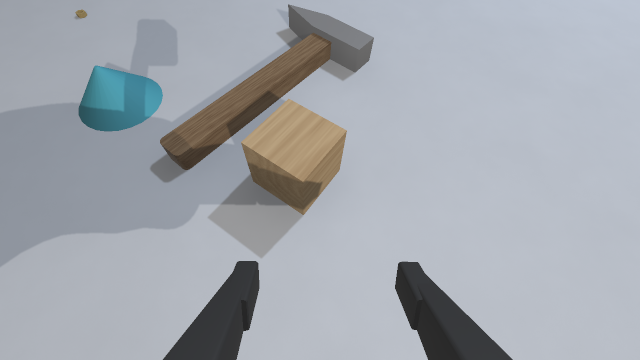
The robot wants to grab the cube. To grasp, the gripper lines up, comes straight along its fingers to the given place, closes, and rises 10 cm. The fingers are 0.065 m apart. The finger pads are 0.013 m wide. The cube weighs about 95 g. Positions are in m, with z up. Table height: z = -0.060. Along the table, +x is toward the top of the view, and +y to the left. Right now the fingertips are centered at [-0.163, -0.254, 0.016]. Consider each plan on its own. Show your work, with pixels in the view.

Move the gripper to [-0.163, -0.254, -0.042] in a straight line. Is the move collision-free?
Path of the gripper's tip: [328, 275] to [322, 295]
Height above the table: 0.076 m to 0.018 m
Nothing is in the way.
Answer: Yes

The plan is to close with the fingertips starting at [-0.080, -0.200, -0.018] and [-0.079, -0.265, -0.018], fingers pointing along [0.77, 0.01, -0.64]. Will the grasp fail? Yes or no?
Open fingertips: [247, 165] and [337, 166]
Their height above the table: 0.042 m
Way in: clear.
The fingers overlap it by 0.023 m from their tips.
They meet a corner or a slope.
That's too steep for friction to hold.
Answer: Yes

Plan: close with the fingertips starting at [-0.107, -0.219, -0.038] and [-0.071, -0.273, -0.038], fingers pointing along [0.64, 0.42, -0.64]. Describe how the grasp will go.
Open fingertips: [274, 211] and [345, 172]
Their height above the table: 0.022 m
Way in: clear.
The fingers overlap it by 0.012 m from their tips.
They meet a corner or a slope.
That's too steep for friction to hold.
Answer: It slips out as the fingers close.

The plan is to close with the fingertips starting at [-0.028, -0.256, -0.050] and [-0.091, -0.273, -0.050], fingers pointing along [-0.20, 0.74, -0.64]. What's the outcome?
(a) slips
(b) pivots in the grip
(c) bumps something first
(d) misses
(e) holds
Open fingertips: [322, 138] and [343, 200]
Their height above the table: 0.010 m
Way in: clear.
The fingers overlap it by 0.015 m from their tips.
They meet a corner or a slope.
That's too steep for friction to hold.
Answer: a

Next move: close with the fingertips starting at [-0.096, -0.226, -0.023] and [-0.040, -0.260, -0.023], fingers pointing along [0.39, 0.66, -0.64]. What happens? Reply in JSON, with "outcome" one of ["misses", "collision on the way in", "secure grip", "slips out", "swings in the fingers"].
Open fingertips: [283, 189] and [329, 130]
Their height above the table: 0.037 m
Way in: clear.
The fingers overlap it by 0.024 m from their tips.
Width at the pads: 0.054 m
Once gripped, the pads press on it head-on.
Weight: about 95 g
Center of mass: [296, 158]
The pads can hold that.
Answer: {"outcome": "secure grip"}
